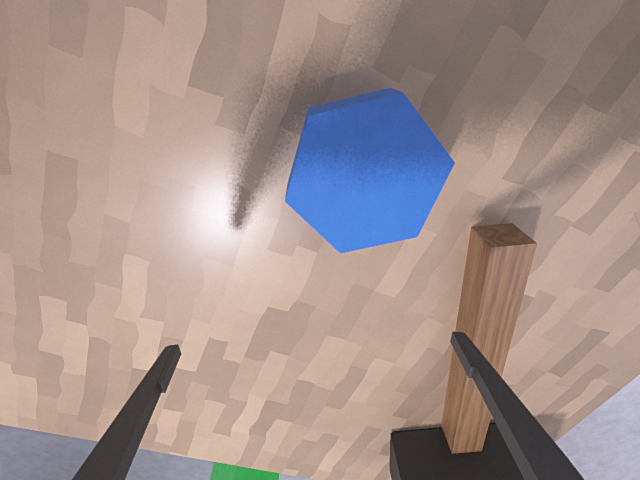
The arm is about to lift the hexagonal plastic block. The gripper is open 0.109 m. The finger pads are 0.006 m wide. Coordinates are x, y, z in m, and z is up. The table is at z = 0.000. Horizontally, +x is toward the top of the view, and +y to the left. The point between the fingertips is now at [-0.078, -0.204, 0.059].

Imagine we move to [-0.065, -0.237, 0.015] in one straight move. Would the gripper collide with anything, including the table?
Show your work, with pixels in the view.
Path of the gripper's tip: [316, 342] to [379, 256]
Height above the table: 0.059 m to 0.015 m
After 0.048 m, a finger hits the mallet at [488, 258].
Answer: Yes.

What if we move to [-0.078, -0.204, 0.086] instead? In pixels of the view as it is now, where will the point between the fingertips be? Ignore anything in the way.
[319, 404]

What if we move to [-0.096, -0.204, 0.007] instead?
[314, 297]

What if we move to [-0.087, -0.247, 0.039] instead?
[406, 323]

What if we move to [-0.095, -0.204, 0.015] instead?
[314, 305]

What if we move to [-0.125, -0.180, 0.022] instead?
[273, 354]

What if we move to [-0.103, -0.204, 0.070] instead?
[317, 406]
